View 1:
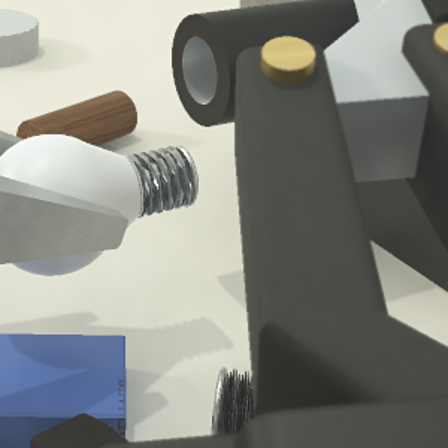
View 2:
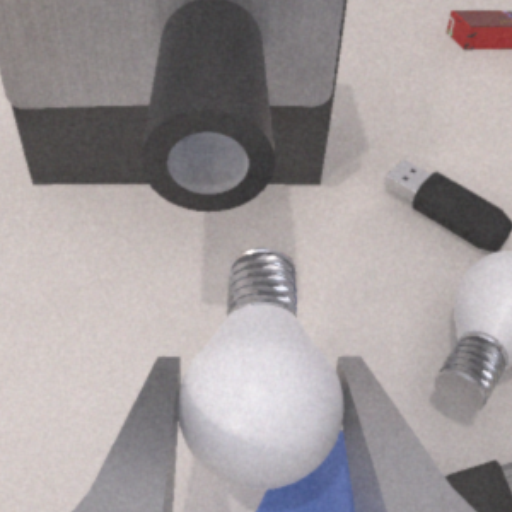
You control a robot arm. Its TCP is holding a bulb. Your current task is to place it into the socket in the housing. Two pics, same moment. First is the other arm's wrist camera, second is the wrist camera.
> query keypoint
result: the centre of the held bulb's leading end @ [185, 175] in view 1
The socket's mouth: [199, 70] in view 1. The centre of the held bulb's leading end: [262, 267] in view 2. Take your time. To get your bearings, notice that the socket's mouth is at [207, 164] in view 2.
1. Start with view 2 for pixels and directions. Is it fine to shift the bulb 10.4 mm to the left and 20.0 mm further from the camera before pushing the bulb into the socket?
Not yet. That move goes the wrong way. Swing the bulb's rear end 2° to the right and 2° nearer to the camera, pivoting on its leading end. Shift the bulb 10.4 mm to the left and 20.0 mm nearer to the camera. Then guide it straight in.
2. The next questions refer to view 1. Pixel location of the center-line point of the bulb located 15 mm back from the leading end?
[123, 188]
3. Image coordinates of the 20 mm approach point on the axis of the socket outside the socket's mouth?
[120, 82]
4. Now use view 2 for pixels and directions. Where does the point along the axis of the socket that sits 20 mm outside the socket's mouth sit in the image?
[205, 241]
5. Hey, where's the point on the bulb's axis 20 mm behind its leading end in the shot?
[261, 352]
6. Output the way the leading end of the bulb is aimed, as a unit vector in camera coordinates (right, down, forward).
[0.05, -0.77, 0.64]
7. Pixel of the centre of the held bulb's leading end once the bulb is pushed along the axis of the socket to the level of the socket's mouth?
[260, 234]
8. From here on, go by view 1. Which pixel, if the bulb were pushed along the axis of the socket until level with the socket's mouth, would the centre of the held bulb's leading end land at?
[221, 167]
